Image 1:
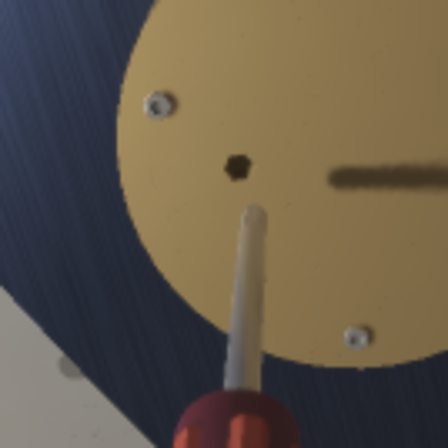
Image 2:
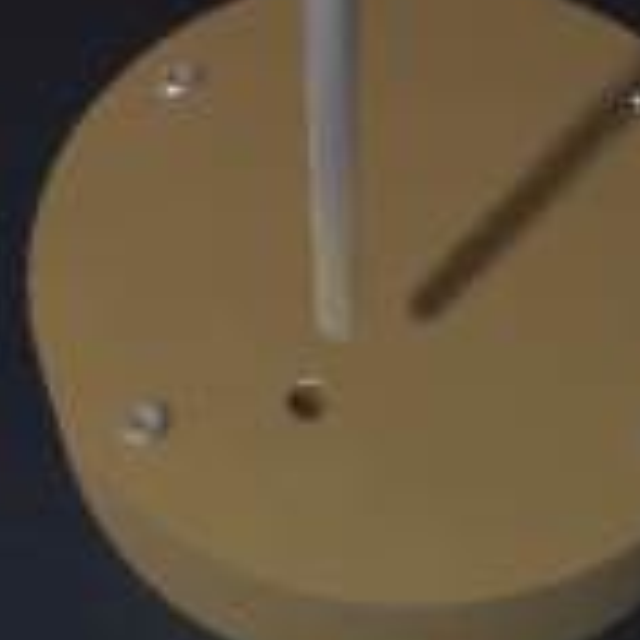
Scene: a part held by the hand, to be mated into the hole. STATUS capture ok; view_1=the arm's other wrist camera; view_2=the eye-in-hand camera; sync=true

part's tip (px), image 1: (254, 214)
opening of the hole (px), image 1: (239, 167)
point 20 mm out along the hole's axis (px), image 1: (241, 200)
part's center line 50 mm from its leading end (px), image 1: (245, 347)
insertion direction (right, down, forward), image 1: [0.00, -0.27, 0.96]
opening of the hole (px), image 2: (308, 400)
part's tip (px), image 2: (338, 322)
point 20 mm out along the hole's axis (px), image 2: (304, 316)
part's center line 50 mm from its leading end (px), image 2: (333, 69)
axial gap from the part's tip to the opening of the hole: 19 mm
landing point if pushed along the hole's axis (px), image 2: (339, 401)
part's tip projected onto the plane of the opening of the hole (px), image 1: (251, 182)
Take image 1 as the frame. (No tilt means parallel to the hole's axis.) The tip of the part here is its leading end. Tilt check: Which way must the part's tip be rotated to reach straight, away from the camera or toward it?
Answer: The tip must be rotated 2° away from the camera.
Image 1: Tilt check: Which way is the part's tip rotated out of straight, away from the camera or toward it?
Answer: The tip is rotated 2° toward the camera.
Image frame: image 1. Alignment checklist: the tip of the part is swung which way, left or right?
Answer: right
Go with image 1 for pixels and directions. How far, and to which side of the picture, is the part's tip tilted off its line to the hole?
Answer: 3° to the right
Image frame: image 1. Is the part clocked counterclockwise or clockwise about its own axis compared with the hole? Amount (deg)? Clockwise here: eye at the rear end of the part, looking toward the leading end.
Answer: Unclear from this view: probably between 19° clockwise and 15° counterclockwise. A closer look or another angle would help.
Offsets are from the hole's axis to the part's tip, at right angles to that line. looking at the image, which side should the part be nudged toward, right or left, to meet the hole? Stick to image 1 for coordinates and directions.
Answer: left
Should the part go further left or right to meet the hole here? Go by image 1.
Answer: left
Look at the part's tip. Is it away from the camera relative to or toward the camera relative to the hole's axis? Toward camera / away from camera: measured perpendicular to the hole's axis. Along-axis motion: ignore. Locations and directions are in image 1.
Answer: away
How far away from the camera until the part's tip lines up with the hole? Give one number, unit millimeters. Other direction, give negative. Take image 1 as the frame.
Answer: -3
